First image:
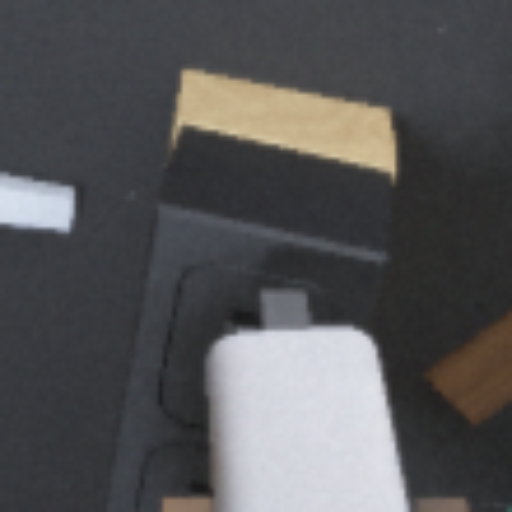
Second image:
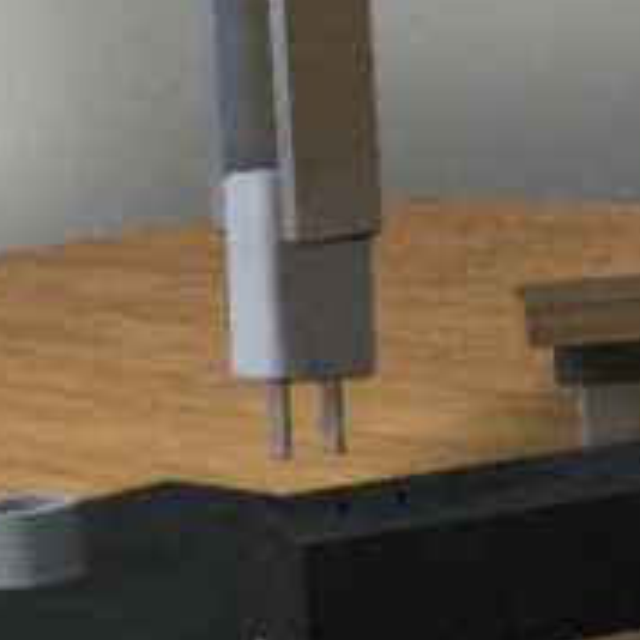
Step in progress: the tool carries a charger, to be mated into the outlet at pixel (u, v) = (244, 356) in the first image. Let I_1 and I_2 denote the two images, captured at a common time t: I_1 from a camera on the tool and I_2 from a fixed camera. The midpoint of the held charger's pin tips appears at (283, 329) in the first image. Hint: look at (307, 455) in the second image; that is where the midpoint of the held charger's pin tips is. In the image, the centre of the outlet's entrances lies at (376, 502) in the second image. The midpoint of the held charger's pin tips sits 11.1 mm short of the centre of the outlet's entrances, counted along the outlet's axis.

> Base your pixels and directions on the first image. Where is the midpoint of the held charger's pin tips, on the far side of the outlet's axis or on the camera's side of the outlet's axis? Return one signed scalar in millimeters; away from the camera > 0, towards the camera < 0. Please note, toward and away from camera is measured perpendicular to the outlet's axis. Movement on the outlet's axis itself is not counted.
-12.6
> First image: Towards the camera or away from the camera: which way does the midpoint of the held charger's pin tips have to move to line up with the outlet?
away
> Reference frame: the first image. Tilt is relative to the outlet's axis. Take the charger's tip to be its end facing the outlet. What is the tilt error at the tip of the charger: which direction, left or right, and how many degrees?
Left, 9°
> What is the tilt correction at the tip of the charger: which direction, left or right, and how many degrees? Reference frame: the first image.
Right, 9°
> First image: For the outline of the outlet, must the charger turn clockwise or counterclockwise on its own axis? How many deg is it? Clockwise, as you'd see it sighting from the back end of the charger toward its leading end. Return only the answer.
13° clockwise
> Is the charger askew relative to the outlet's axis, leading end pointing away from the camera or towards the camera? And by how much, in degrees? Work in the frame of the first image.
6° towards
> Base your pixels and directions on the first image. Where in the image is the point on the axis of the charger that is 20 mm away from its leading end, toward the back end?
(294, 418)
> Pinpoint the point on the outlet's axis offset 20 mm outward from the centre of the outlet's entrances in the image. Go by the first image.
(232, 428)
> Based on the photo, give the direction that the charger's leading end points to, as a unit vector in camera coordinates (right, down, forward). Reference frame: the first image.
[-0.09, -0.65, 0.76]
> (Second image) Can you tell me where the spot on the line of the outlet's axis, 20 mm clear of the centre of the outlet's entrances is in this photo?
(370, 409)
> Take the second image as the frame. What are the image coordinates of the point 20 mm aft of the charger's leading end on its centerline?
(303, 359)
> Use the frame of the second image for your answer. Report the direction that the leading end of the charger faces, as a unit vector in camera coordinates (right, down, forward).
[0.04, 1.00, 0.07]
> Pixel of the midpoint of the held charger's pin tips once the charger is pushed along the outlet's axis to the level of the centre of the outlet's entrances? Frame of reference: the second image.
(311, 507)
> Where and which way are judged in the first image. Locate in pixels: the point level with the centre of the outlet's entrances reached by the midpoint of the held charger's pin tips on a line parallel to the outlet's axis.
(288, 292)
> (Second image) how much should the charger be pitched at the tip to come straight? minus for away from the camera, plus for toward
-10°
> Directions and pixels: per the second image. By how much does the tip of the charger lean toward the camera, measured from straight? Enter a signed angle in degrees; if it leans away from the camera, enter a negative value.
10°
